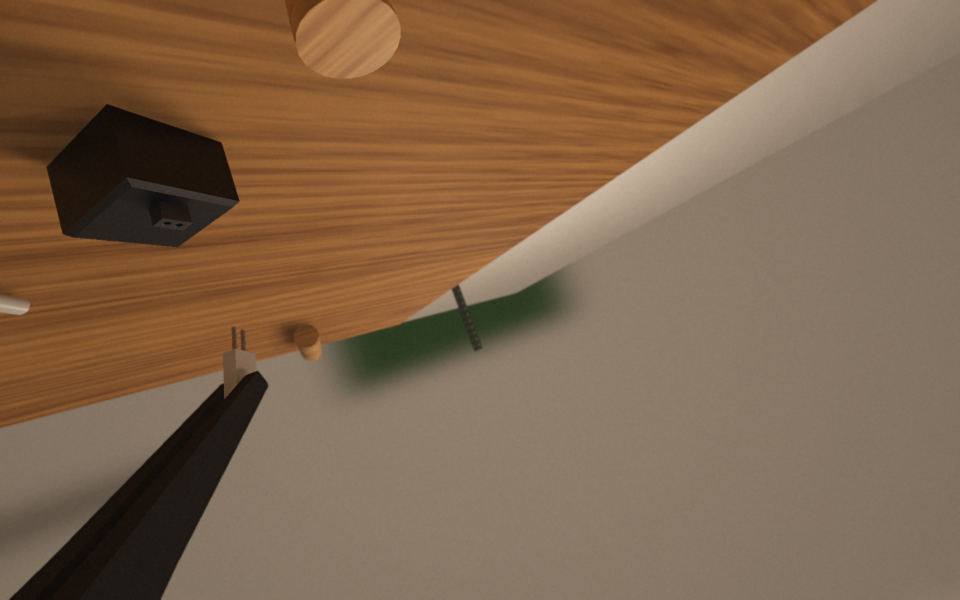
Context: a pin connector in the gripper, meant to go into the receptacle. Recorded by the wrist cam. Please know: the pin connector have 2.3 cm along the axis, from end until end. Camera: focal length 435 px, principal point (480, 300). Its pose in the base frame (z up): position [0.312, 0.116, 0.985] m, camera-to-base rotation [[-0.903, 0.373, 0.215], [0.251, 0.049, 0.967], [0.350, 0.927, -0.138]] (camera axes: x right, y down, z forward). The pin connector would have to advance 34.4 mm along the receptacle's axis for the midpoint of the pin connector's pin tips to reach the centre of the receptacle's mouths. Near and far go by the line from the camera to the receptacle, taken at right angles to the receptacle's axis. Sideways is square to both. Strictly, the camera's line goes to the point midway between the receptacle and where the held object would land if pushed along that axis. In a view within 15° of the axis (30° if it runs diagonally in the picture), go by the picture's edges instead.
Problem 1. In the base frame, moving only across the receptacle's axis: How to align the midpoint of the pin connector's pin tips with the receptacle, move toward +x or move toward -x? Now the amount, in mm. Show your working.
Move to the right ≈ -9.0 mm, along [-0.73, 0.69, 0.00]
Move away from the viewer ≈ -6.6 mm, along [0.69, 0.73, 0.00]
x: -9.0 × -0.73 + -6.6 × 0.69 = 2.0 mm
=> +x, 2.0 mm
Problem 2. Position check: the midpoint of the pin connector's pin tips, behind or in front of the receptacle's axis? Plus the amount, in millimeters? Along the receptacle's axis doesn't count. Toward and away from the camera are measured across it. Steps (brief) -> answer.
Tip at (238, 328), receptacle at (173, 224)
Gap along the axis ≈ 34.4 mm
Pushed straight in, it lands at (209, 229)
Its miss has a component of 9.6 px away from the viewer
Scale that way ≈ 1.44 px/mm
Offset = 9.6 / 1.44 = 6.7 mm
=> behind, 6.7 mm
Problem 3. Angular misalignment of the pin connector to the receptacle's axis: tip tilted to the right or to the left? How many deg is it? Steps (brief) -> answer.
Tip at (238, 328)
10 mm back along its center line: (239, 358)
If it were straight, that would be at (247, 358)
The difference has a component of 7.2 px to the left
At about 3.72 px/mm, that's 7.2 / 3.72 = 1.9 mm
Its rear end leans asin(1.9 / 10) = 11° that way, so its tip points to the right
=> right, 11 degrees
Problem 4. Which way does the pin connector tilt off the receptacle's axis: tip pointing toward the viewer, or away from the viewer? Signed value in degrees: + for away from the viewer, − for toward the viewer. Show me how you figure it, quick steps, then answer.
If it were straight, the pin connector would be seen about 76° from end-on
It's seen about 67° from end-on
Its rear end leans 76 - 67 = 9° toward the viewer, so its tip points away from the viewer
=> 9
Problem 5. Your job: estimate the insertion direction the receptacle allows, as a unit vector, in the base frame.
[0.00, 0.00, -1.00]
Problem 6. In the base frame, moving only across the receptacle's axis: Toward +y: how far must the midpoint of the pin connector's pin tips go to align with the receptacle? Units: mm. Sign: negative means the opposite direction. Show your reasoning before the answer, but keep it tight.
Move to the right ≈ -9.0 mm, along [-0.73, 0.69, 0.00]
Move away from the viewer ≈ -6.6 mm, along [0.69, 0.73, 0.00]
y: -9.0 × 0.69 + -6.6 × 0.73 = -11.0 mm
=> -11.0
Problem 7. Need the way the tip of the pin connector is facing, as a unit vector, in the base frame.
[-0.03, 0.25, -0.97]
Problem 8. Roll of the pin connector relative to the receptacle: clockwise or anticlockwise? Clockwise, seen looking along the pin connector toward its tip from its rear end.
clockwise
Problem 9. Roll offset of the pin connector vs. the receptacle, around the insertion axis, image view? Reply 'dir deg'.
cw 13
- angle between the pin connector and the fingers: 41 degrees
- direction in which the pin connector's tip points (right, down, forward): [-0.25, -0.90, 0.37]
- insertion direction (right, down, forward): [-0.35, -0.93, 0.14]
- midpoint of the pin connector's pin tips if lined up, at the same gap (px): (203, 331)
